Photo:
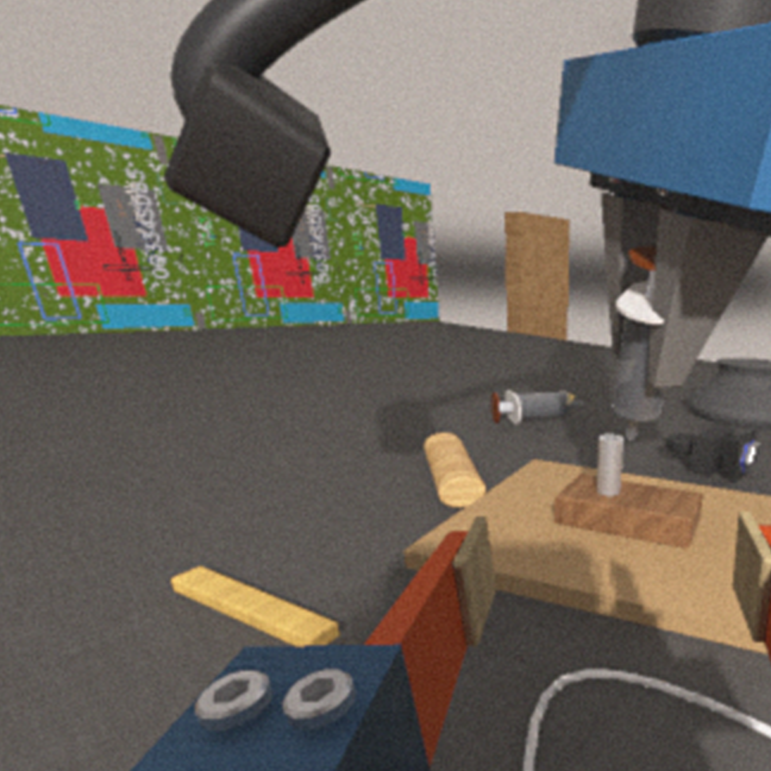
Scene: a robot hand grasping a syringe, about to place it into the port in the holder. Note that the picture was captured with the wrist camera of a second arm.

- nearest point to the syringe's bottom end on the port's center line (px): (611, 436)
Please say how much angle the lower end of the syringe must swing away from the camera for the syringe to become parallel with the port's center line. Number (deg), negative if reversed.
-18
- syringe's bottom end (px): (630, 437)
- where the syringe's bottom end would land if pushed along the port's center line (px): (630, 439)
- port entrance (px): (611, 438)
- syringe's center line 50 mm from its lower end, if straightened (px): (638, 326)
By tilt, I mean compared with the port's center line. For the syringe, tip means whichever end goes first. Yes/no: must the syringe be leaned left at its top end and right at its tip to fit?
yes
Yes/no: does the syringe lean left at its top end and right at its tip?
no
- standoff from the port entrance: 0.8 mm
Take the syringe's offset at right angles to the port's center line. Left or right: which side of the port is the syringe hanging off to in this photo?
right
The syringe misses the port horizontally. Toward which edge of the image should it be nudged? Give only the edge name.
left
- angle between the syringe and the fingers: 9°
